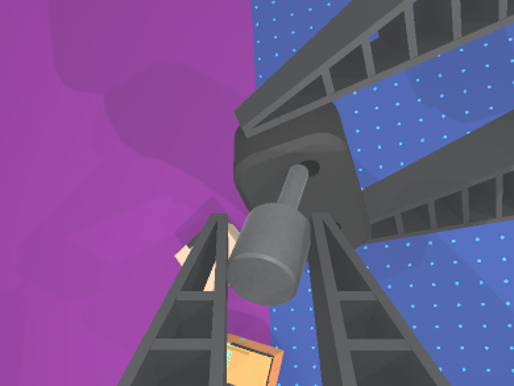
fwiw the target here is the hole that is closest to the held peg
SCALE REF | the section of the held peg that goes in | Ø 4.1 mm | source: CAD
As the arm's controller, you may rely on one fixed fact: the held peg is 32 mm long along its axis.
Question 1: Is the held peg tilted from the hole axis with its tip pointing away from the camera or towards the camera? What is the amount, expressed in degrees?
Away, 5°

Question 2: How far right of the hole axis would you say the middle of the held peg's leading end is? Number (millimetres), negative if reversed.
-2

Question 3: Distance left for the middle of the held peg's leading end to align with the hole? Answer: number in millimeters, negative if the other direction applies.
-2

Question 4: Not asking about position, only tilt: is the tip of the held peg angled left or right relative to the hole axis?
Right
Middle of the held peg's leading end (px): (298, 172)
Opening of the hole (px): (308, 168)
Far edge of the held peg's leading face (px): (300, 180)
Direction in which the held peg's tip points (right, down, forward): [0.31, -0.69, 0.66]
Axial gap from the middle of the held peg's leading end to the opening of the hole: 1 mm
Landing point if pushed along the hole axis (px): (298, 170)
